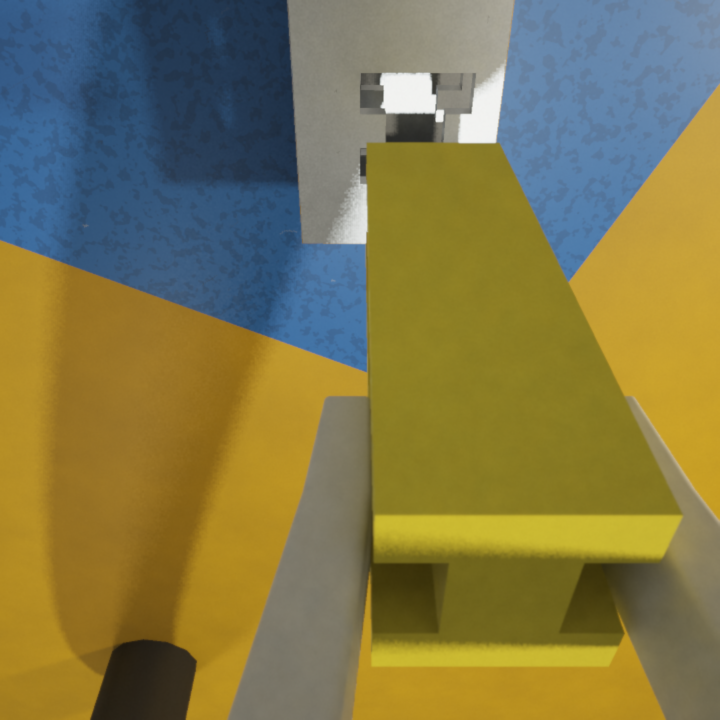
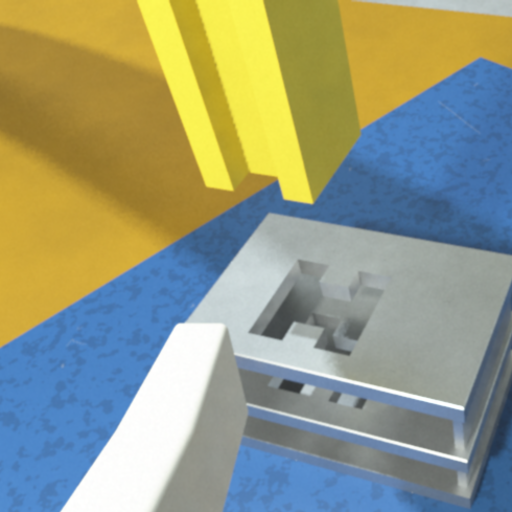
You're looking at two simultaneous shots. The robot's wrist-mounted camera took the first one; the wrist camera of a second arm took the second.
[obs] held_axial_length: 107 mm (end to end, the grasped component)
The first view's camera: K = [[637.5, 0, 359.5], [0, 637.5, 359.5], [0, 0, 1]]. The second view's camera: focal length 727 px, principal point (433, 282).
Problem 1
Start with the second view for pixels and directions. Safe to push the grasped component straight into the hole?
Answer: Yes. It's lined up and straight, so push it straight in.
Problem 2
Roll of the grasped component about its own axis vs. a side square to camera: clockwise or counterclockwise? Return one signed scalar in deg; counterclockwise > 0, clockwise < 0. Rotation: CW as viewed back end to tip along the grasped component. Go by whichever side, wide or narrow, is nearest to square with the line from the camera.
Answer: -36
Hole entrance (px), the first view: (415, 131)
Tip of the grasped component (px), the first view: (428, 204)
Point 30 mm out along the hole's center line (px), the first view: (421, 166)
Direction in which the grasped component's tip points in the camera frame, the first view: [0.00, -0.62, 0.79]
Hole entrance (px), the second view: (321, 304)
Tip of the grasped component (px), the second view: (286, 159)
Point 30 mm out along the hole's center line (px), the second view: (303, 233)
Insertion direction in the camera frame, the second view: [0.07, 0.71, 0.70]
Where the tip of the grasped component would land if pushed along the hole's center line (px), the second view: (322, 304)
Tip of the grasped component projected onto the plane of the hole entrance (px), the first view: (415, 130)
